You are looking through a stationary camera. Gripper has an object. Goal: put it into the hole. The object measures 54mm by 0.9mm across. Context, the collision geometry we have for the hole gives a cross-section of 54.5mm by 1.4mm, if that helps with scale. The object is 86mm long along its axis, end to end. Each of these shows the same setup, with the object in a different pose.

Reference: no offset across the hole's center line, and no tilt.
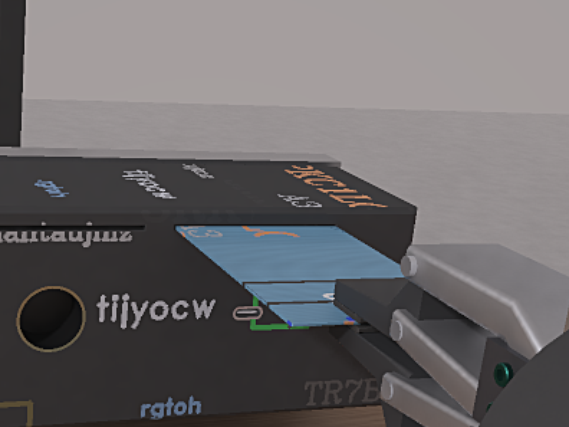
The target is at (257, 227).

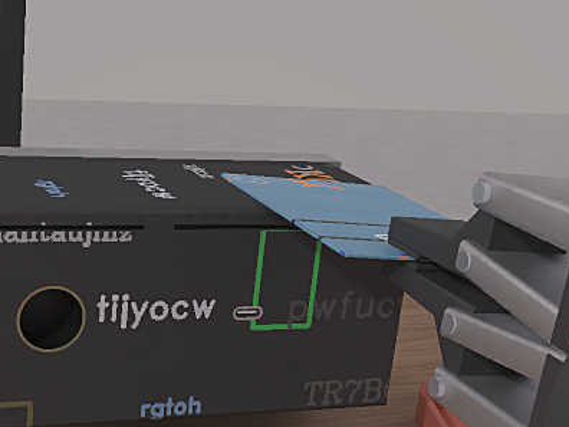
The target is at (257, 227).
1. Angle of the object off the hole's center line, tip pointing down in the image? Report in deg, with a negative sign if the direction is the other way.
1

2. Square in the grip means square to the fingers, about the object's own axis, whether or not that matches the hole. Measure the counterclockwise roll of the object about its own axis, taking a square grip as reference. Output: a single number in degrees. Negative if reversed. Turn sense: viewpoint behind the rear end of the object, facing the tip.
0
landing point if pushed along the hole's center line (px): (294, 175)

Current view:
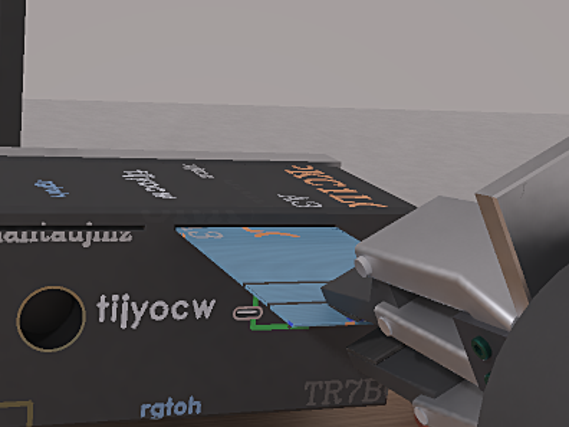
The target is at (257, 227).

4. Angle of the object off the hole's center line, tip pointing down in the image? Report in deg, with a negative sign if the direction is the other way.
0

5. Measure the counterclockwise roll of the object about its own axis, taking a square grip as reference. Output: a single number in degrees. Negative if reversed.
-29
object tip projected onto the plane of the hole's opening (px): (256, 227)

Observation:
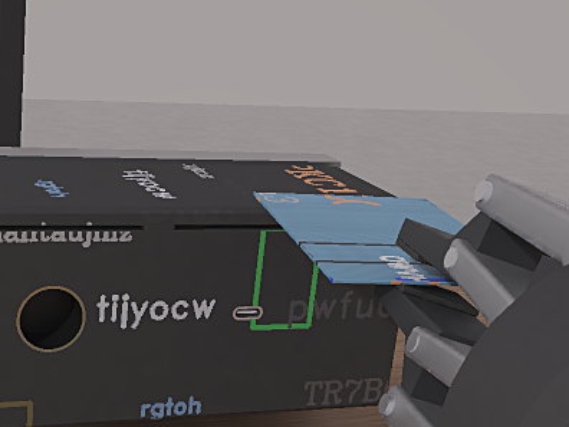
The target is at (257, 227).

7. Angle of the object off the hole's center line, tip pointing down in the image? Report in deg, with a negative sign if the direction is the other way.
1

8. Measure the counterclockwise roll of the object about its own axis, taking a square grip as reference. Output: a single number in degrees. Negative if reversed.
17
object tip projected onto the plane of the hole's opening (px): (319, 185)

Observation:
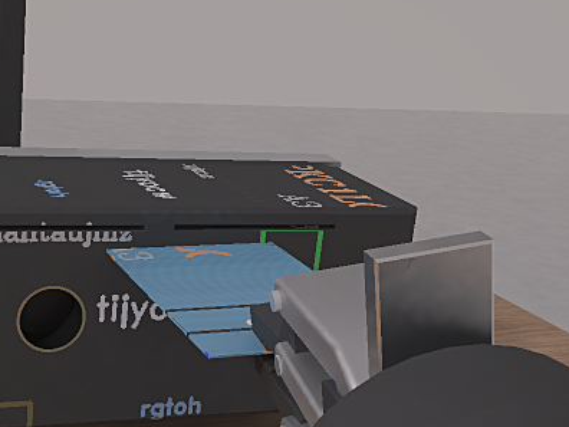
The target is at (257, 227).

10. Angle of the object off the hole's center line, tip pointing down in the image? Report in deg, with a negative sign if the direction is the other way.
0

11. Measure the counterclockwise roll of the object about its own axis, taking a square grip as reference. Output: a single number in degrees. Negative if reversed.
-10
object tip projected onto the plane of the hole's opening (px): (190, 246)

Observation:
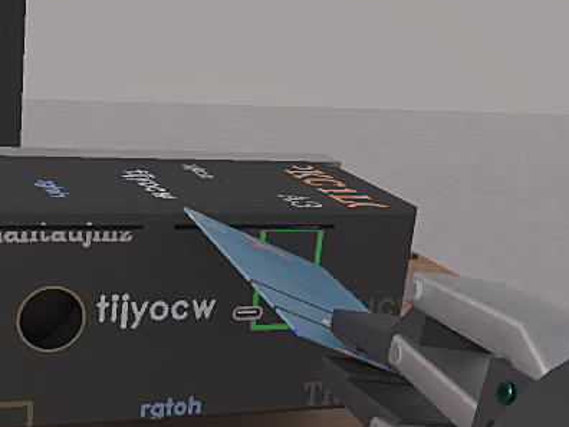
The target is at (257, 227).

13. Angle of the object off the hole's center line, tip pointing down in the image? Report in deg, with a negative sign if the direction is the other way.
-6

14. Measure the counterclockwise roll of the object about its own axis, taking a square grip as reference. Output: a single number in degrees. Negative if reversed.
-14
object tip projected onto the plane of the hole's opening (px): (254, 238)

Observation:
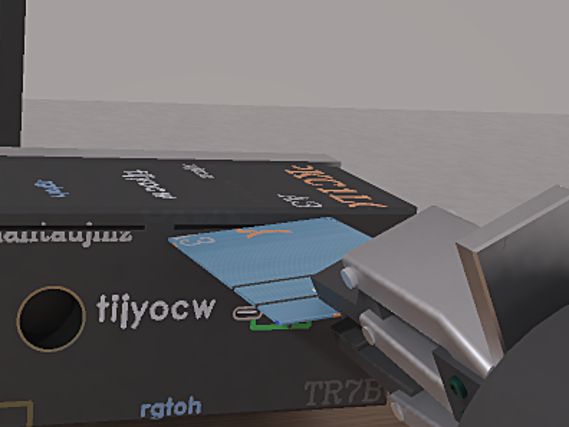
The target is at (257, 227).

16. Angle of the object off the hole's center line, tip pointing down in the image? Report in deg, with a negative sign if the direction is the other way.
3

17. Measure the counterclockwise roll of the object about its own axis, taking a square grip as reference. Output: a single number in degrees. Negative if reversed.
-22
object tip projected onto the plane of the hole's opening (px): (250, 227)

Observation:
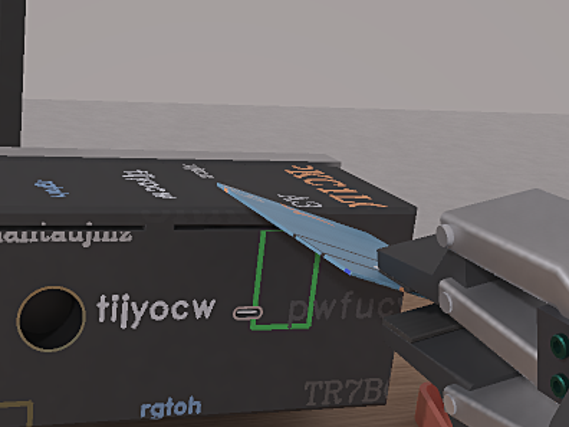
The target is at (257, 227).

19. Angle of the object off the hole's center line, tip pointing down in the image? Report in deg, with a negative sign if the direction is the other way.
0

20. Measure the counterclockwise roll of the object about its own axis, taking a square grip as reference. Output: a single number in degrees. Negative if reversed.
-30
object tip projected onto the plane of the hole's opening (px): (279, 200)
